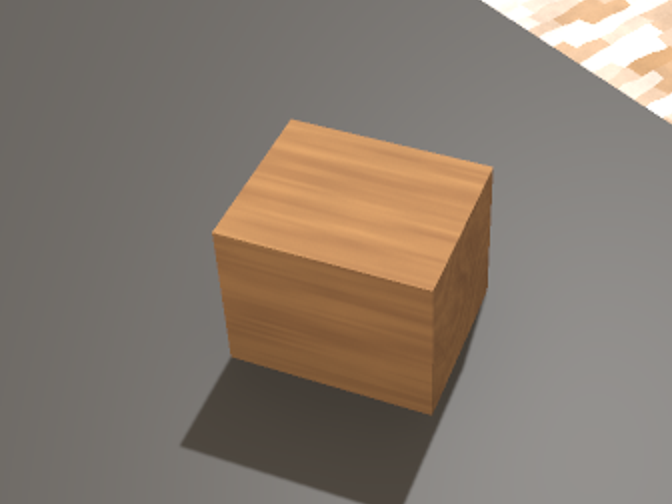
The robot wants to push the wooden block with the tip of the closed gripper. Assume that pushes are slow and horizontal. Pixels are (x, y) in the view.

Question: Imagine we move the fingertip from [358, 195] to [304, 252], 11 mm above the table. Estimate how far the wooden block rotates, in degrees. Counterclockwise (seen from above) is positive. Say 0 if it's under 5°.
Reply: 26
